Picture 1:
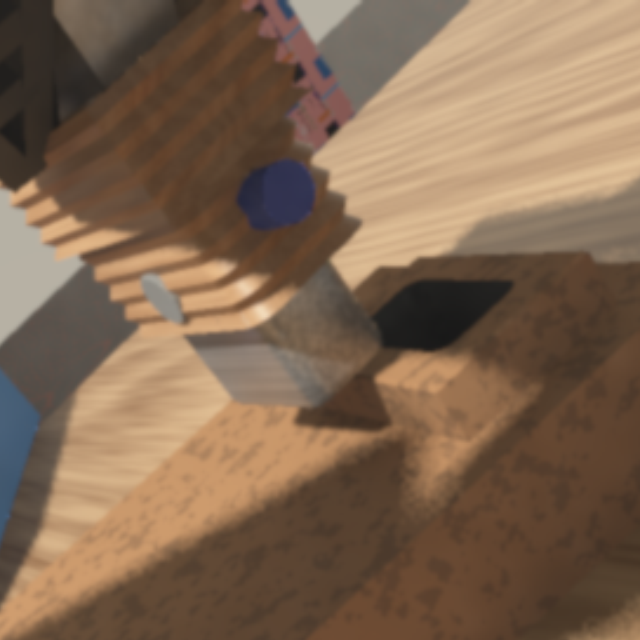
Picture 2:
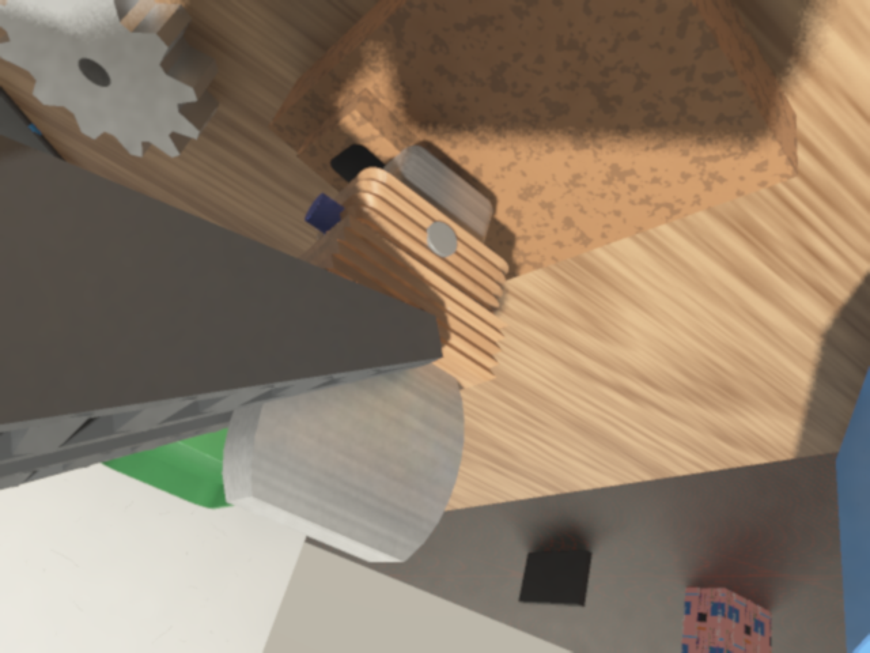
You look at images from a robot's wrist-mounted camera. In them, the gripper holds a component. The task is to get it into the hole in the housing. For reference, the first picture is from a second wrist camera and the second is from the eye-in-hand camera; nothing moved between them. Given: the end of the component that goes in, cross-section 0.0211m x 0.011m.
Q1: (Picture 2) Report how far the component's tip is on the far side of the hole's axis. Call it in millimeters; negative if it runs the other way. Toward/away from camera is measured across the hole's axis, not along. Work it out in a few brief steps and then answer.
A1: Picture 2: leading end at (439, 187), hole at (381, 187)
Picture 1: leading end at (306, 374), hole at (425, 313)
Let g be the gap along the axis, d the offset away from picture 2's camera, and s the offset to the right in picture 2
s ≈ 10.6 mm
In picture 2 it looks -4.7 mm out along the axis: 0.76 g + 0.65 d - 0.03 s = -4.7
In picture 1 it looks -14.0 mm across the axis (right is positive): 0.63 d - 0.78 s = -14.0
Solving: g = 2.0 mm, d = -9.1 mm
So: -9.1
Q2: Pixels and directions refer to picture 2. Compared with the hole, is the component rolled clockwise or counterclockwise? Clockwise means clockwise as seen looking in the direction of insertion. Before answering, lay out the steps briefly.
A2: Across its leading end, its midline runs from (398, 155) to (478, 217)
Matched to the hole, that would run from (402, 152) to (474, 219)
So it's rolled about 7° counterclockwise
So: counterclockwise
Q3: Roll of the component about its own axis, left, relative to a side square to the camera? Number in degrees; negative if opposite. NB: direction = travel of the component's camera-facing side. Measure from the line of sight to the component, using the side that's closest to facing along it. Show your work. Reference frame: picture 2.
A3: Across its leading end, its midline runs from (398, 155) to (478, 217)
Square to the camera, that would run from (390, 168) to (488, 205)
So it's rolled about 24° right
So: -24
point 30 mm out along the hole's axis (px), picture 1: (269, 71)
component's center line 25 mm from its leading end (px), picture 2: (402, 291)
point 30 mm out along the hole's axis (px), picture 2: (328, 305)
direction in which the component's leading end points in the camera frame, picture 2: [0.25, -0.83, 0.50]
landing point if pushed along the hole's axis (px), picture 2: (442, 179)
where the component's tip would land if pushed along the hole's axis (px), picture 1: (316, 388)
